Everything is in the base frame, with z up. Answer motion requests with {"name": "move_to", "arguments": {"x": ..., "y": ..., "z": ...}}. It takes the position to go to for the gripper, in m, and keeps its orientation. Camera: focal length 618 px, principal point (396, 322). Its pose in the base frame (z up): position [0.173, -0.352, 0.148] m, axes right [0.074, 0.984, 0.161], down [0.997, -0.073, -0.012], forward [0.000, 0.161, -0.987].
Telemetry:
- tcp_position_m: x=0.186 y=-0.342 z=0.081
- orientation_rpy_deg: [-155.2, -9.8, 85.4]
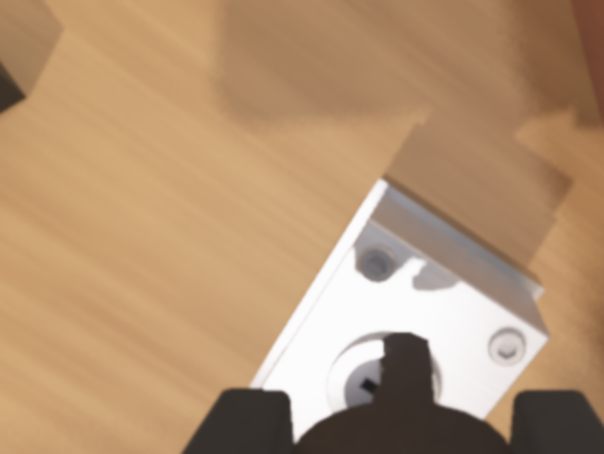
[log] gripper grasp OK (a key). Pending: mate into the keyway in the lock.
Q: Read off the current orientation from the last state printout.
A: [-155.2, -9.8, 85.4]
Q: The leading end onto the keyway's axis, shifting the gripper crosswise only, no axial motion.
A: {"name": "move_to", "arguments": {"x": 0.199, "y": -0.346, "z": 0.075}}
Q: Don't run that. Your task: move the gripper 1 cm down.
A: {"name": "move_to", "arguments": {"x": 0.186, "y": -0.342, "z": 0.071}}
